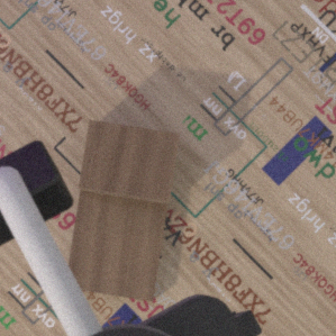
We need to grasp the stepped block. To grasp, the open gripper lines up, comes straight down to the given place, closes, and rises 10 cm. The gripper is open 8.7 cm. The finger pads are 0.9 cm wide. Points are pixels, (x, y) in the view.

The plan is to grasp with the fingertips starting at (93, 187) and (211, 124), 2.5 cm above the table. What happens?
A finger hits the stepped block on the way in.
